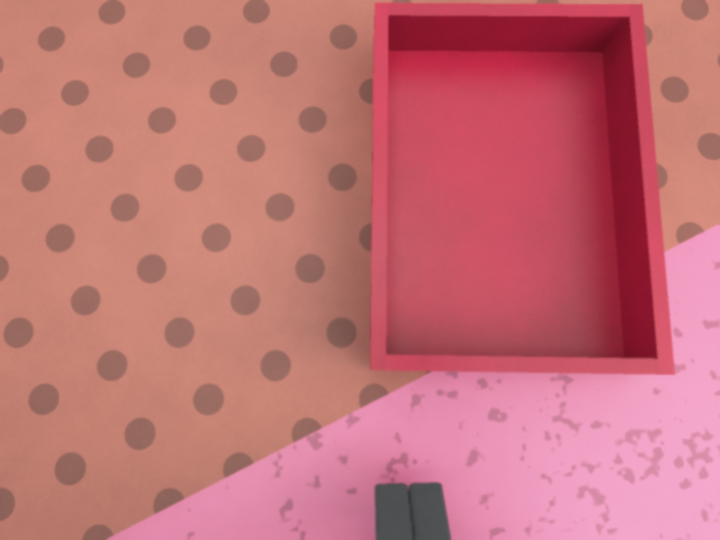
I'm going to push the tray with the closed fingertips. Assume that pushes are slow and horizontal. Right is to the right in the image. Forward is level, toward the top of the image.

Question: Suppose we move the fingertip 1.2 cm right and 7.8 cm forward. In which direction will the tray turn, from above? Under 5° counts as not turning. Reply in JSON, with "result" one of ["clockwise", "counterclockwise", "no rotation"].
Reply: {"result": "clockwise"}

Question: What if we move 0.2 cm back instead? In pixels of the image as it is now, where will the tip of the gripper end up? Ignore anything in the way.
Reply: (407, 515)

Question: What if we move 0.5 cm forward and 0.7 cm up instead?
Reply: (409, 494)

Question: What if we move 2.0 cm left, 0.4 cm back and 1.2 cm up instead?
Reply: (326, 537)
